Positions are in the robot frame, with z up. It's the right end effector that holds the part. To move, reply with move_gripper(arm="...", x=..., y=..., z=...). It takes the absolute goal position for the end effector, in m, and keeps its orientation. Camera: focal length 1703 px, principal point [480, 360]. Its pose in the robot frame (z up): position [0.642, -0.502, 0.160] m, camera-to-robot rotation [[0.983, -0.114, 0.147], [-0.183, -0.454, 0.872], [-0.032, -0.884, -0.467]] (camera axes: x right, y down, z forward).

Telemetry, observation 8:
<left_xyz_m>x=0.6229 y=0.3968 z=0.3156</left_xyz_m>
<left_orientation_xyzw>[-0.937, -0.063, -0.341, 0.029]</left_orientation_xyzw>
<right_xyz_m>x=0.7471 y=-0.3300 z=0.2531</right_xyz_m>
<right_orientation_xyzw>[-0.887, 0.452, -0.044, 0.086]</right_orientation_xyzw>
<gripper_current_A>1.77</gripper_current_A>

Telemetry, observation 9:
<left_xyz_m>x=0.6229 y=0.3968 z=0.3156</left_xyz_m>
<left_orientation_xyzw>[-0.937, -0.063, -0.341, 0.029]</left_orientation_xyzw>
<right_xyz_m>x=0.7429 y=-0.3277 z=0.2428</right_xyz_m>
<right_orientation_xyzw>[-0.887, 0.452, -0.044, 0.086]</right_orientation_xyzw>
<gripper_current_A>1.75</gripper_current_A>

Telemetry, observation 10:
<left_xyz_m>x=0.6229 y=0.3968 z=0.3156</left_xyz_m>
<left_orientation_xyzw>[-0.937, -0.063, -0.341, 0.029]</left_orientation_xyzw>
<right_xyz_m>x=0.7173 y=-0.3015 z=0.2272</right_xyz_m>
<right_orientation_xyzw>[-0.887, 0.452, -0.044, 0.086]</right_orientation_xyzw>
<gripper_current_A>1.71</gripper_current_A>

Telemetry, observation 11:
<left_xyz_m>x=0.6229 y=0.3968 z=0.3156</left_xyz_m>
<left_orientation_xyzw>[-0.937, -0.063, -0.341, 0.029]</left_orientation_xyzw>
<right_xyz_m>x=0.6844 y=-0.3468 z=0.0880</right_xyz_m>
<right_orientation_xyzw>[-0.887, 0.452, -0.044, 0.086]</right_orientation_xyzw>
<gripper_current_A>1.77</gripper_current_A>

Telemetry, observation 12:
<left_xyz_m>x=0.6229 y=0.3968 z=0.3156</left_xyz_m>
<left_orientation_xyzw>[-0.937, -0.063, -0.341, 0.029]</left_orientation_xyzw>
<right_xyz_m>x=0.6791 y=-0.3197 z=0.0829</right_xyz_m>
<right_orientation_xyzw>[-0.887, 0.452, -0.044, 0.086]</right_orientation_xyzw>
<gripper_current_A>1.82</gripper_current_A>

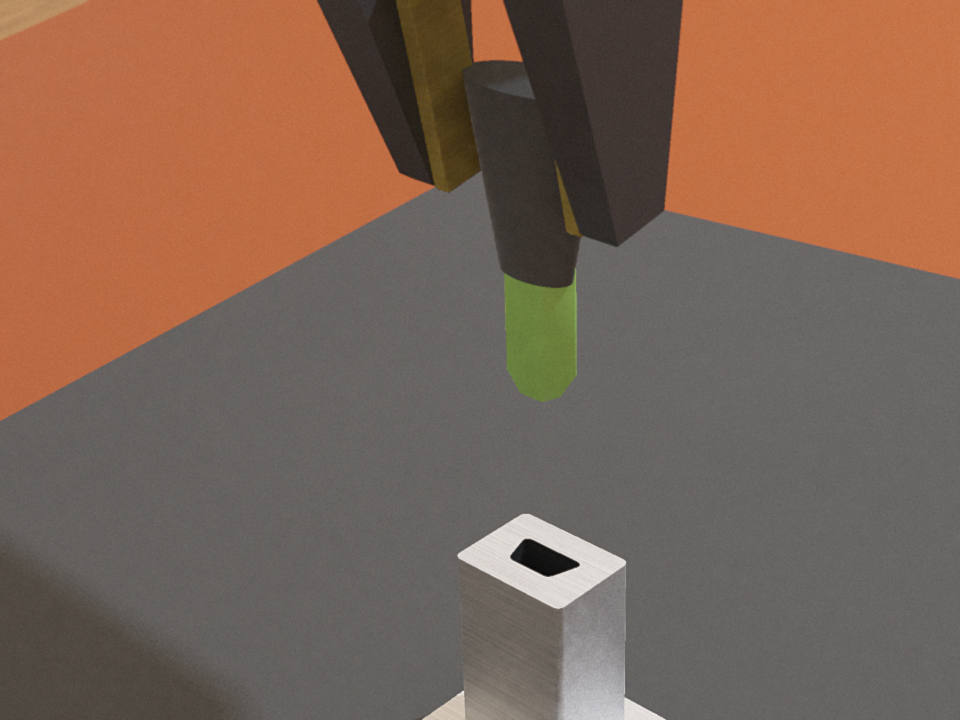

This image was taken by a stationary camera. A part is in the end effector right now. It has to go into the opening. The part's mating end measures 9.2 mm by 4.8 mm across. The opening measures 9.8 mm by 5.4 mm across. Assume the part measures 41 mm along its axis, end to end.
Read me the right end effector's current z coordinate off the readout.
0.0829

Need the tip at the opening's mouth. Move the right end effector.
move_gripper(arm="right", x=0.6791, y=-0.3197, z=0.0578)
